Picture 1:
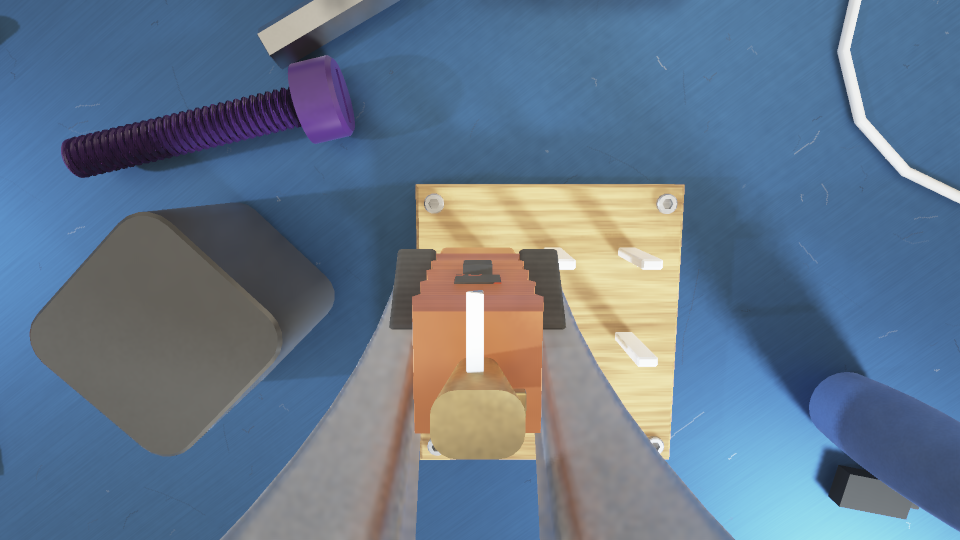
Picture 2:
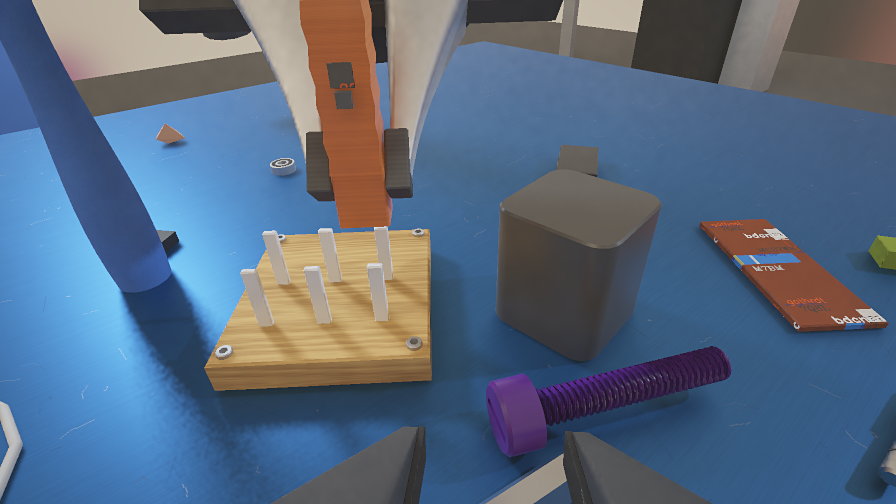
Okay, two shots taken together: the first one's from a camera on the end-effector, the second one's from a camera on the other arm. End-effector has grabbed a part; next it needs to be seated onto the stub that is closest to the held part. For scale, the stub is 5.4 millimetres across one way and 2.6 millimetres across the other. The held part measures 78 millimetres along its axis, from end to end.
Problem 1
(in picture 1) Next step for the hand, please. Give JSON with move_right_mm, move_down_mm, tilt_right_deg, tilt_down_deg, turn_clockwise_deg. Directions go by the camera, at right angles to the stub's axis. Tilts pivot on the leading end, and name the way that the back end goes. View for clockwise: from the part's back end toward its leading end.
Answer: {"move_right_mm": 0.0, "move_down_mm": 0.0, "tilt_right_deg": 0, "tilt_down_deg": 0, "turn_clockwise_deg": 0}

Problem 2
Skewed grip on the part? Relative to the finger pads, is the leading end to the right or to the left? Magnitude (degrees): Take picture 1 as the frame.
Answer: 0 degrees
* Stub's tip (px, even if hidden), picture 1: [477, 264]
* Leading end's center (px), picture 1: [477, 277]
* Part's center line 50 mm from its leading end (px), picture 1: [477, 339]
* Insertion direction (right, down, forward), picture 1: [0.00, -0.16, 0.99]
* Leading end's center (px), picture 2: [367, 217]
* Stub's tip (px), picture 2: [374, 264]
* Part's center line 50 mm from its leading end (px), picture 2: [343, 55]
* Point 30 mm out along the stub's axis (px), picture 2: [362, 187]
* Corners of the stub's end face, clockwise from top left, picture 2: [368, 263], [380, 263], [380, 265], [368, 266]
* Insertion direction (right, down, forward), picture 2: [0.03, 0.82, 0.57]
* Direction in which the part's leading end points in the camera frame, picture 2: [0.03, 0.82, 0.57]
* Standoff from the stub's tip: 19 mm
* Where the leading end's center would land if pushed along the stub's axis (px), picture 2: [374, 264]
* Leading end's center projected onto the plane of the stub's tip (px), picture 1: [477, 264]
